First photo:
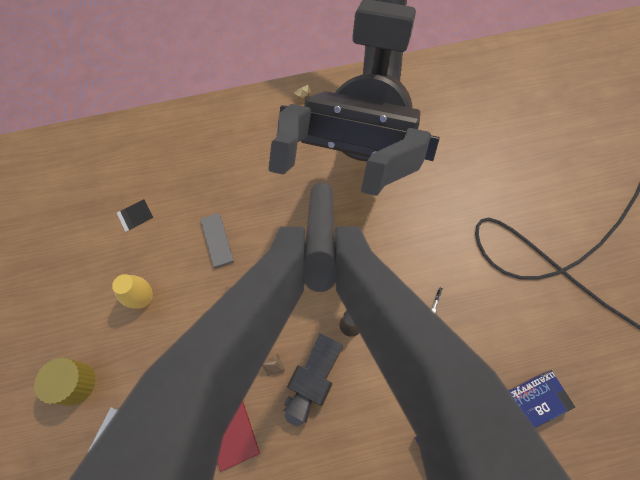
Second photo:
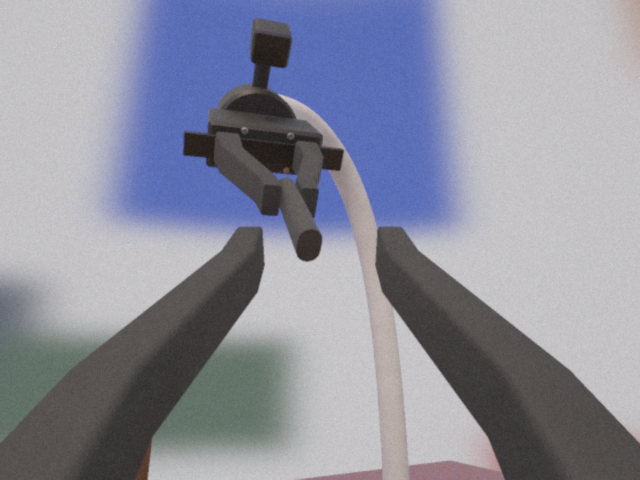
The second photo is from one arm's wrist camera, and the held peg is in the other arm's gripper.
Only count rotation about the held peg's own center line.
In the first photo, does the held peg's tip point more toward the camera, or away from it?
Away
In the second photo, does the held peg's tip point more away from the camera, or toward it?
Toward
